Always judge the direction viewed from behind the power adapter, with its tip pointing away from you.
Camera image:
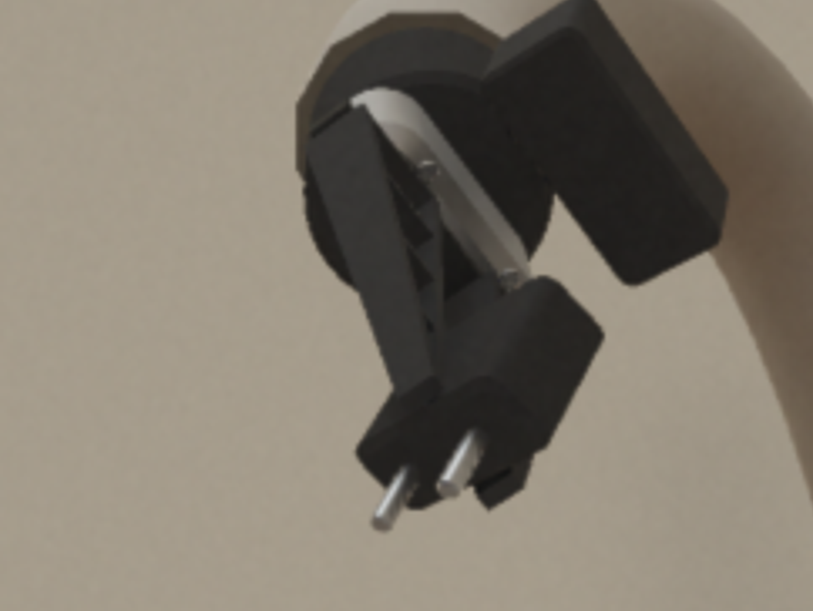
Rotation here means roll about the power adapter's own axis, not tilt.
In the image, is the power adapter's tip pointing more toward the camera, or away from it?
toward
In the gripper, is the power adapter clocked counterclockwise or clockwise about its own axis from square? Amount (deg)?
7.5° clockwise
